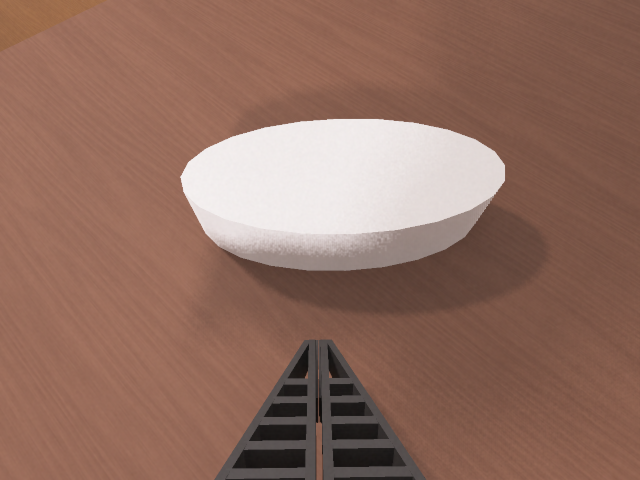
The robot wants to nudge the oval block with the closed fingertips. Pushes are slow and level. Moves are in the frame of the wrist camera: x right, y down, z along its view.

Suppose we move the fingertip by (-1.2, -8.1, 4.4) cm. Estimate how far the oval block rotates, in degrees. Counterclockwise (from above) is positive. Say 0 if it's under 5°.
-46
